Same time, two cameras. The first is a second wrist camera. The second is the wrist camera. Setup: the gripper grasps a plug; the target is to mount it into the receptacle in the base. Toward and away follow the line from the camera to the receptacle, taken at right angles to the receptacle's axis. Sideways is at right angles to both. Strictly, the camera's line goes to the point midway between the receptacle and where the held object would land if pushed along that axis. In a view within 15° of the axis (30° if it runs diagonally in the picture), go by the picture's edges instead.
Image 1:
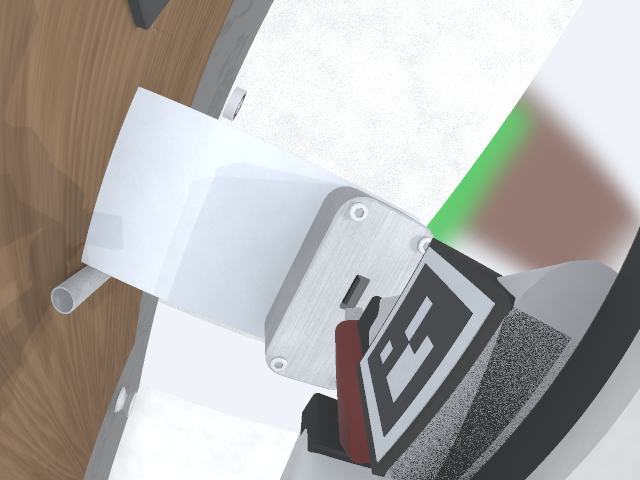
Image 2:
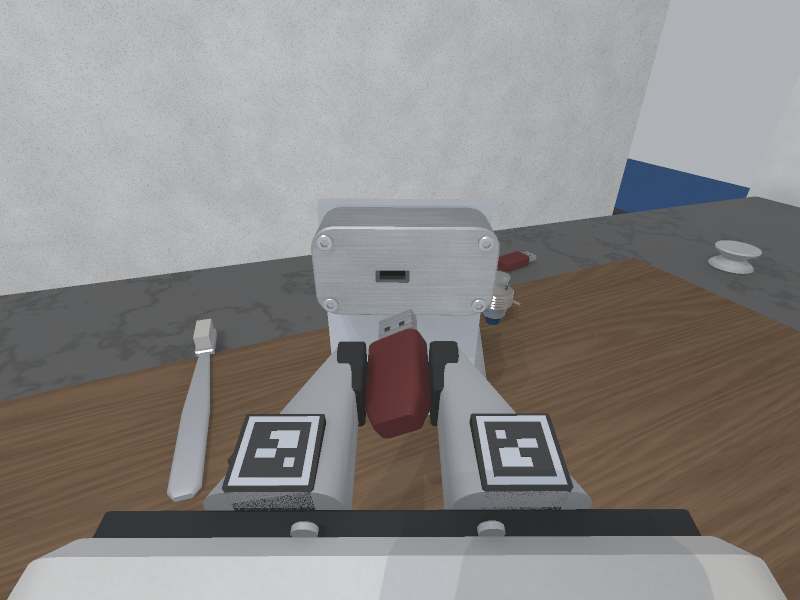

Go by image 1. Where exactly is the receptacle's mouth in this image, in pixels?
[354, 293]
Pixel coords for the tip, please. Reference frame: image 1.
[353, 328]
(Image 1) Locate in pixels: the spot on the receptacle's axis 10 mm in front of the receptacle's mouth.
[362, 308]
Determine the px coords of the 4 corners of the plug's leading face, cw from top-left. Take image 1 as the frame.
[344, 307], [362, 307], [361, 347], [345, 348]
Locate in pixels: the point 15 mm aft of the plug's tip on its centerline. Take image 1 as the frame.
[358, 358]
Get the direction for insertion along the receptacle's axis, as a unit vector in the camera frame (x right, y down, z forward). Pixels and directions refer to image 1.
[-0.15, -0.28, 0.95]
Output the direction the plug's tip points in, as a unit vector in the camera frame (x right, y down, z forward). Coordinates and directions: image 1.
[0.01, -0.22, 0.98]
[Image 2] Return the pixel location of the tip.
[397, 318]
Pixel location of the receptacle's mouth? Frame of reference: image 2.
[392, 276]
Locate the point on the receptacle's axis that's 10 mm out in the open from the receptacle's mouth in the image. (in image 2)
[391, 289]
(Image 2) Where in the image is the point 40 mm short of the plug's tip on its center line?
[397, 423]
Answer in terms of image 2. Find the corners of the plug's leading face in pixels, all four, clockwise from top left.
[378, 320], [410, 307], [416, 316], [385, 329]
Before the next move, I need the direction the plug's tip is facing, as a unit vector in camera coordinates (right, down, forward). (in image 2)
[0.00, -0.64, 0.77]
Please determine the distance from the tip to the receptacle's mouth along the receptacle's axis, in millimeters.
21.2 mm
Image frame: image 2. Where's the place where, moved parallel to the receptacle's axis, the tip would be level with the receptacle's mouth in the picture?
[398, 288]
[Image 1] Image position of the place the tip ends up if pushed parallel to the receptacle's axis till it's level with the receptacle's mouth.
[337, 294]
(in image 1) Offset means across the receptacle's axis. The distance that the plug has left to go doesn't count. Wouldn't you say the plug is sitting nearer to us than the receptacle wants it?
Yes
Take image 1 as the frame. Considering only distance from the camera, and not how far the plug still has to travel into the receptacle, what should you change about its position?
Move it farther from the camera
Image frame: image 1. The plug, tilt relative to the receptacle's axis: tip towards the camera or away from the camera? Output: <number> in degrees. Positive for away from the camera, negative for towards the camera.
7
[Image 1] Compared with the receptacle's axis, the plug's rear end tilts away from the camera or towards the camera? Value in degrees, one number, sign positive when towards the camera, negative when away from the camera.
7
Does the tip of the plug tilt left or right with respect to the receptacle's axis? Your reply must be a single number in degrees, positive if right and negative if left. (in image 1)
6
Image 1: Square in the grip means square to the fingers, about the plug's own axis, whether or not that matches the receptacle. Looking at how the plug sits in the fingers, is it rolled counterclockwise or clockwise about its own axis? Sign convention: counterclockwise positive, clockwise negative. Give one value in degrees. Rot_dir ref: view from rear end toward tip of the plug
28
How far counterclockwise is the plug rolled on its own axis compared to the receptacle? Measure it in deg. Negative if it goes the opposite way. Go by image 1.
28
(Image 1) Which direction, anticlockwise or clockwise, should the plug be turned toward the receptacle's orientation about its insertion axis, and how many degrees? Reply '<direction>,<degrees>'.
clockwise,28
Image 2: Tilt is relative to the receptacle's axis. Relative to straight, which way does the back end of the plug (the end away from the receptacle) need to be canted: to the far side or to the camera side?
Camera side
